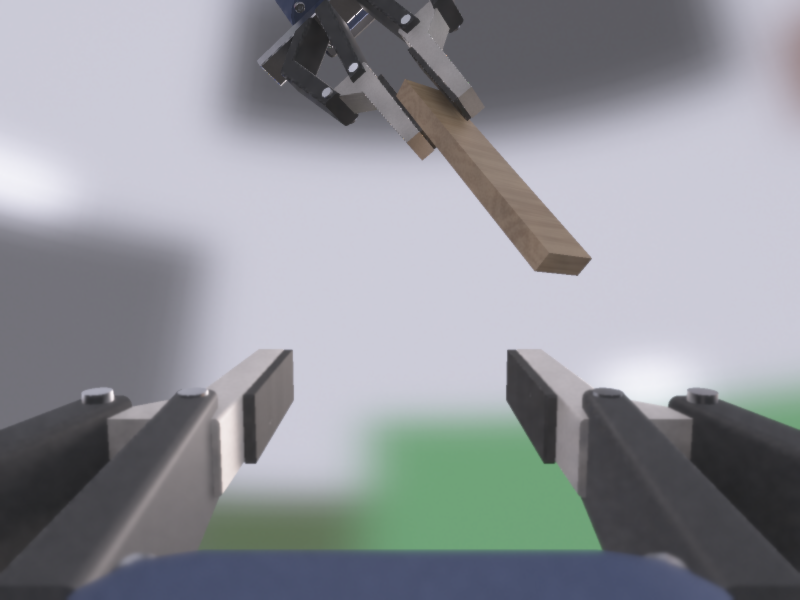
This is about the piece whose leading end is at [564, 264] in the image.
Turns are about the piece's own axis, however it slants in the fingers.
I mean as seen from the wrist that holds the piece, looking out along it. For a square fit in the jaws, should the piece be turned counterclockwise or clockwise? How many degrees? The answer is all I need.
Counterclockwise, 27 degrees
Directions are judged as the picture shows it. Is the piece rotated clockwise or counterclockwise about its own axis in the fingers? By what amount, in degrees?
Counterclockwise, 27 degrees
